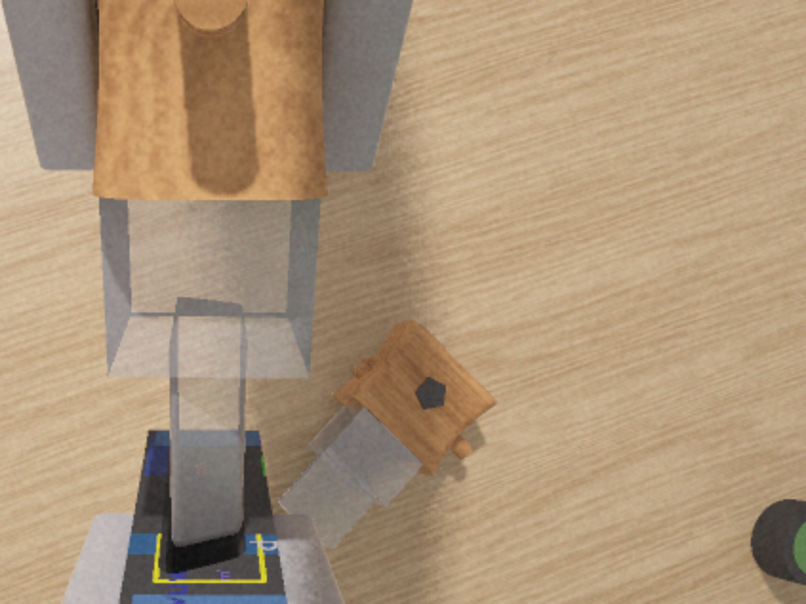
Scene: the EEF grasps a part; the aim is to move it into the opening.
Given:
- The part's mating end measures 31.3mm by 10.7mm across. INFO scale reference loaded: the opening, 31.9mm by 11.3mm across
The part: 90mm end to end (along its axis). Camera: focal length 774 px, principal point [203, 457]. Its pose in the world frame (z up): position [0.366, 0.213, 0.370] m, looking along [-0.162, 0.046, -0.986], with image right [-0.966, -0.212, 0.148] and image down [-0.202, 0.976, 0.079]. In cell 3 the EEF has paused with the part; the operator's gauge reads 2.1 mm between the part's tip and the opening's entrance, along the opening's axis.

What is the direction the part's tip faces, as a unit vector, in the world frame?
[-0.25, 0.91, -0.34]
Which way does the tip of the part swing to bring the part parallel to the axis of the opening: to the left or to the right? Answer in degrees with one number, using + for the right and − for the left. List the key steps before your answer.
Tip at [207, 499]
50 mm back along its center line: [209, 181]
If it were straight, that would be at [209, 181]
The difference has a component of 0.0 px to the right
At about 7.19 px/mm, that's 0.0 / 7.19 = 0.0 mm
Its rear end leans asin(0.0 / 50) = 0° that way
Final answer: 0
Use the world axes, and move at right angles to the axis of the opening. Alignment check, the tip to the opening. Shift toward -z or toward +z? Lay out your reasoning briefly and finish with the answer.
Move to the right ≈ -0.8 mm, along [-0.97, -0.21, 0.15]
Move away from the viewer ≈ -2.1 mm, along [-0.07, -0.37, -0.93]
z: -0.8 × 0.15 + -2.1 × -0.93 = 1.8 mm
Final answer: +z
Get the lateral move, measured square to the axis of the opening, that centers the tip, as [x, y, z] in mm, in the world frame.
[0.9, 0.9, 1.8]
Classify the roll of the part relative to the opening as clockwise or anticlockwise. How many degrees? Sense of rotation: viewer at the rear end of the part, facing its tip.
0°
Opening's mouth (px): [203, 516]
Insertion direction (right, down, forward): [0.00, 0.91, 0.42]
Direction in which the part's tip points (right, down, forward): [0.00, 0.91, 0.42]
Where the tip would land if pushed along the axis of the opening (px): [207, 510]
